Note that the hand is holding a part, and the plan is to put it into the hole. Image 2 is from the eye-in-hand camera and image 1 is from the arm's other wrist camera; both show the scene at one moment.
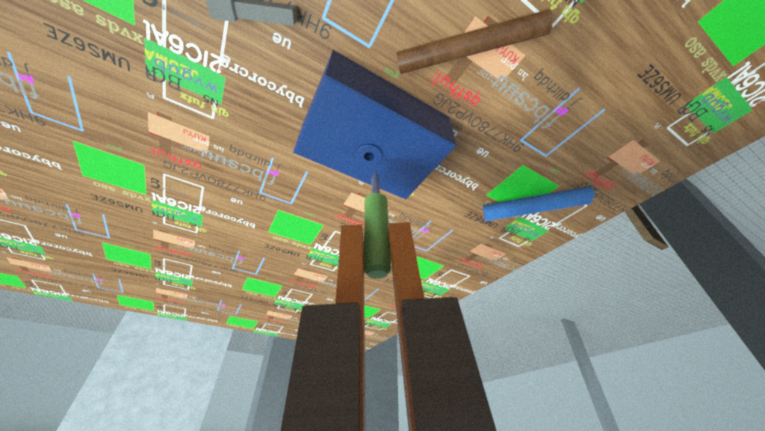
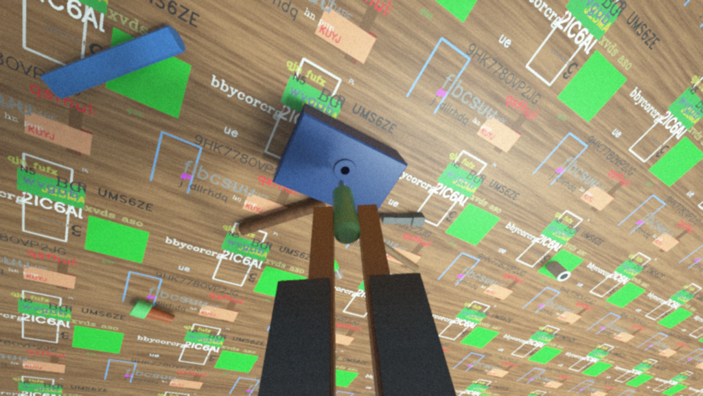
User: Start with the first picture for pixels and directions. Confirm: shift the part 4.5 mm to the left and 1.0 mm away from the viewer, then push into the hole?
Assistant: Not yet. Swing the part's rear end 2° to the left and 3° toward the viewer, pivoting on its tip. Then make that move, and push it straight in.
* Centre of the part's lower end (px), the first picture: (375, 170)
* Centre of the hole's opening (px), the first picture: (369, 156)
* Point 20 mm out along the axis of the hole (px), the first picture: (367, 177)
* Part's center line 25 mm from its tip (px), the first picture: (376, 201)
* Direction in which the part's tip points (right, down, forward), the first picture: [-0.03, -0.80, 0.60]
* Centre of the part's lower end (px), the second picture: (340, 179)
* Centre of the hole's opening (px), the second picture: (345, 170)
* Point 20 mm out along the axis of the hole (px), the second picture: (348, 182)
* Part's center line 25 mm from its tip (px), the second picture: (342, 195)
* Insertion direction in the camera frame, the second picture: [-0.12, -0.50, 0.86]
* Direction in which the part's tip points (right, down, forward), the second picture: [-0.08, -0.45, 0.89]
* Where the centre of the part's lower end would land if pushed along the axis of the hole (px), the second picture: (339, 171)
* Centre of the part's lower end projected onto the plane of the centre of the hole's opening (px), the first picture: (376, 155)
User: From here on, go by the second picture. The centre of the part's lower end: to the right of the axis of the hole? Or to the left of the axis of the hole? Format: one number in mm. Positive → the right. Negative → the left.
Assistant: -4.6
